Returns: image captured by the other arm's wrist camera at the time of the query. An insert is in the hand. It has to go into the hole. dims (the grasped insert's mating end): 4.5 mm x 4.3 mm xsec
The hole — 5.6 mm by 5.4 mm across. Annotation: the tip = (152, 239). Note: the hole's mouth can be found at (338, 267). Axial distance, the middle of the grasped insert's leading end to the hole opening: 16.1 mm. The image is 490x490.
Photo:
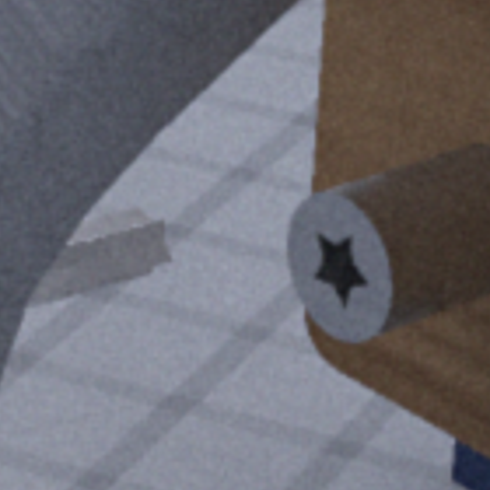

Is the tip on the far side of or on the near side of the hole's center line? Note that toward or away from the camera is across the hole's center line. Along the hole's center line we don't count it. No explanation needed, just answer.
Near side
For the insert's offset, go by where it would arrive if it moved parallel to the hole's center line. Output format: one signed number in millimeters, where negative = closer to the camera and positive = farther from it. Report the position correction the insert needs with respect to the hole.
3
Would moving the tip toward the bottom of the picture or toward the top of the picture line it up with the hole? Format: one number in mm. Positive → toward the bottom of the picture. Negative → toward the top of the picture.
6
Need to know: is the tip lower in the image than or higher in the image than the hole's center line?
Higher
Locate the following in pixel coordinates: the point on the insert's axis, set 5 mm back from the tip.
(90, 257)
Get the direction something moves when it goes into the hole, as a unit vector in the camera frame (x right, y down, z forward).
[0.75, -0.28, 0.59]
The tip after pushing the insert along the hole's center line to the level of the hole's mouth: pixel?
(336, 181)
